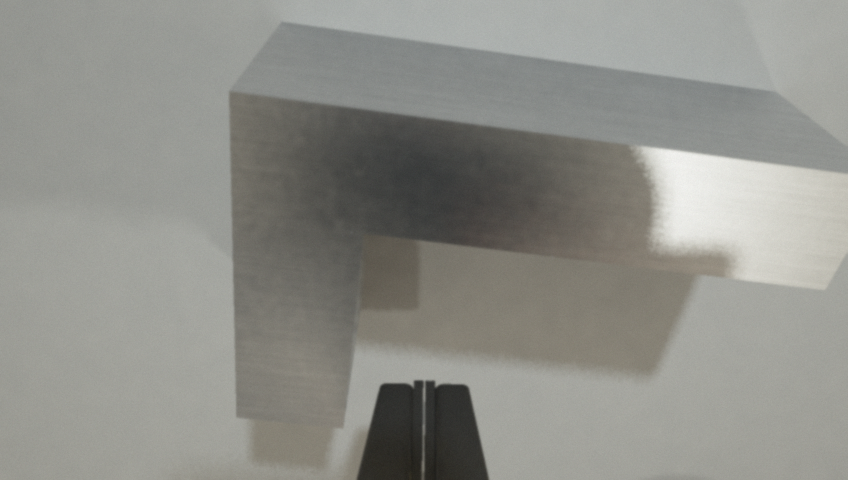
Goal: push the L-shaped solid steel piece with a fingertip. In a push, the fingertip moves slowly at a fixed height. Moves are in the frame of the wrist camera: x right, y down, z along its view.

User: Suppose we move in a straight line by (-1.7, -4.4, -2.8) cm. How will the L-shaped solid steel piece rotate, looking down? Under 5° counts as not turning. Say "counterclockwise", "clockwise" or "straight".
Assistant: clockwise

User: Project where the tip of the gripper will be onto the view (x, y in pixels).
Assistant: (290, 132)

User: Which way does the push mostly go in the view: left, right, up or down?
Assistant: up

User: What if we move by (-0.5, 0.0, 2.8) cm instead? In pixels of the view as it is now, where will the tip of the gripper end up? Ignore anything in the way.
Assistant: (399, 378)

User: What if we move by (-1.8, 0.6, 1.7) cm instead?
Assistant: (334, 421)

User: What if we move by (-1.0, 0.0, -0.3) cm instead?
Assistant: (361, 417)

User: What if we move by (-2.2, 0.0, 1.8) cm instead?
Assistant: (313, 389)
